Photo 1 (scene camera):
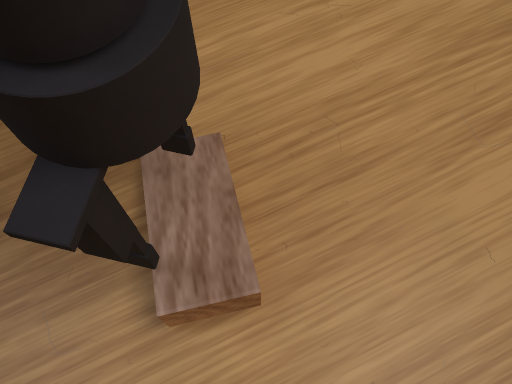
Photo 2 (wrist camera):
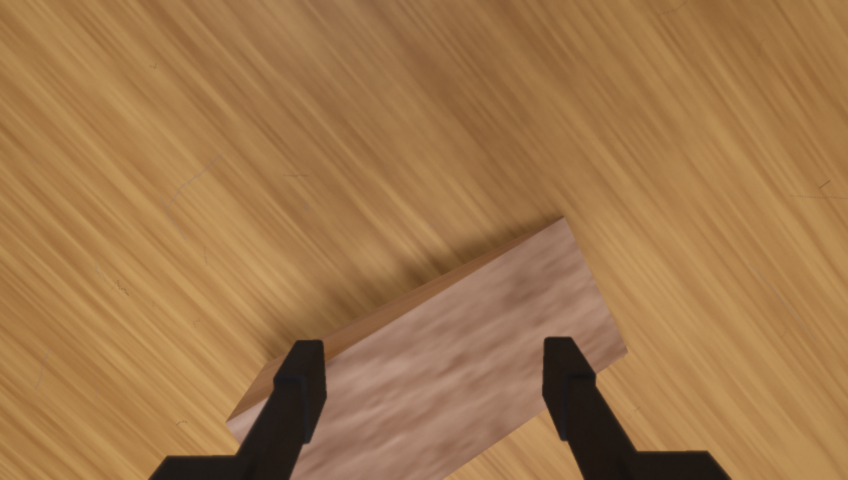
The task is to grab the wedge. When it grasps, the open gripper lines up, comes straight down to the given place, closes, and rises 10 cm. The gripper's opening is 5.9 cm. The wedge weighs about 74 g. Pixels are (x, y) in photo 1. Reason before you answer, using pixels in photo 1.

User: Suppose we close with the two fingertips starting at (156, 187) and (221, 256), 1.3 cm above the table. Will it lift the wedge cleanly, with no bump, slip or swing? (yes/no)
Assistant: Way in: a finger hits the wedge at (216, 267).
Answer: no
